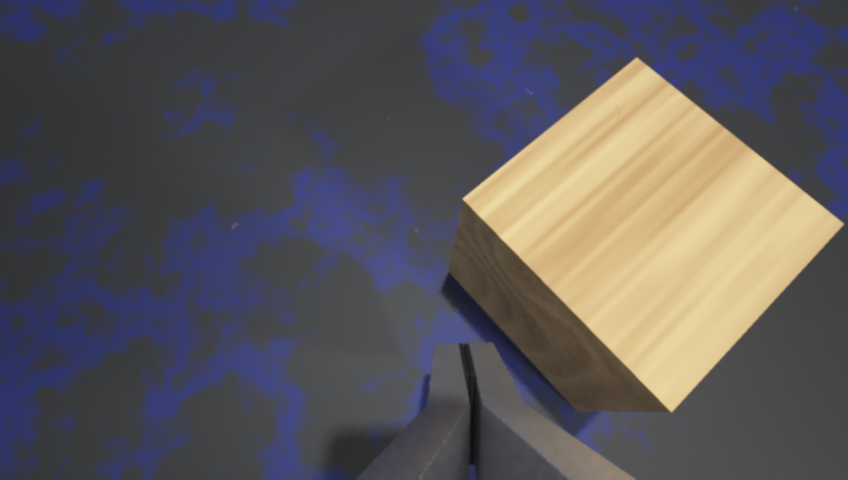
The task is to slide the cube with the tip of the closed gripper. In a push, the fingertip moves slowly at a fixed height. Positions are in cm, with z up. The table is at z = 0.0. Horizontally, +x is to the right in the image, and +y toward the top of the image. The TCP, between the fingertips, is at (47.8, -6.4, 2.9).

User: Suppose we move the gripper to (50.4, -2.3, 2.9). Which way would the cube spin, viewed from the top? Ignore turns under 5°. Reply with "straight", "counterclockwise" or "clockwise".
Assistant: clockwise

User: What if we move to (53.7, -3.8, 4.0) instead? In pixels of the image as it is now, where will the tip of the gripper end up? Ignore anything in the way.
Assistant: (716, 265)

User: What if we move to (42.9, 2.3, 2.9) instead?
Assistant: (293, 80)
